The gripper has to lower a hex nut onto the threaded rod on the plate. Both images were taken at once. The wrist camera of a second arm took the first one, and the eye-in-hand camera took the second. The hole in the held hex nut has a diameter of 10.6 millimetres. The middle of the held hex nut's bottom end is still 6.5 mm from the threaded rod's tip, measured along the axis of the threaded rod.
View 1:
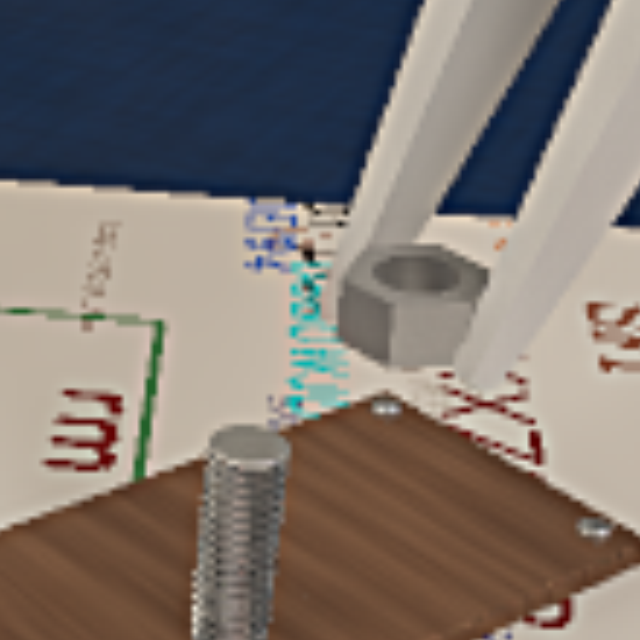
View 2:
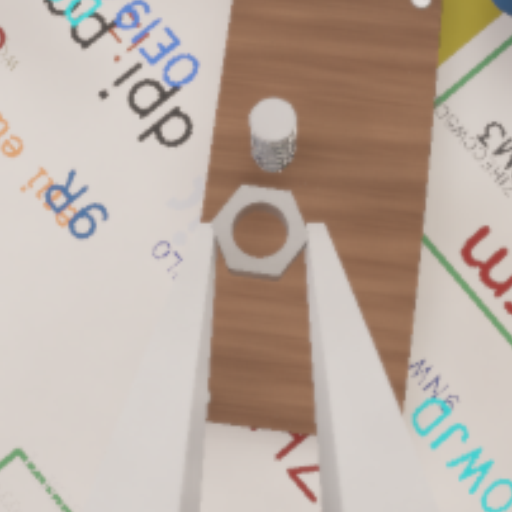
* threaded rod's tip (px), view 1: (249,443)
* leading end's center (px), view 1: (409,337)
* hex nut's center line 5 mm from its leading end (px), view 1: (413,300)
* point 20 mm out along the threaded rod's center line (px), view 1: (265,287)
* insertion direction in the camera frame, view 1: [-0.04, 0.81, 0.58]
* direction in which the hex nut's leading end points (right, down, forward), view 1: [0.00, 0.80, 0.59]
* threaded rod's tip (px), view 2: (273,119)
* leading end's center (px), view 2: (260,238)
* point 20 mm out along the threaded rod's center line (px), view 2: (273,90)
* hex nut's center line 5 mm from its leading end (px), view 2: (260,233)
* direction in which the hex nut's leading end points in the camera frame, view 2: [0.00, 0.22, 0.98]
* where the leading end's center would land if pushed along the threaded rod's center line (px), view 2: (260,243)
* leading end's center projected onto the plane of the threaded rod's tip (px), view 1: (401,385)
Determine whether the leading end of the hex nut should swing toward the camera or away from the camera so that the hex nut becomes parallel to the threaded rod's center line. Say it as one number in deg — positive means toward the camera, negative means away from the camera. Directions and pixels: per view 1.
1.3
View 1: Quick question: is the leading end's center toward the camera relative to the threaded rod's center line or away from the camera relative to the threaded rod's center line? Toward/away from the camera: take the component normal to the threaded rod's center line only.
away
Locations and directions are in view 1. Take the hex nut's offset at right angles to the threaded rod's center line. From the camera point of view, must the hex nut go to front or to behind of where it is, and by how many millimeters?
To front, 19.2 mm
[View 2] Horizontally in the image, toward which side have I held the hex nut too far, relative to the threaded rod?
The left.
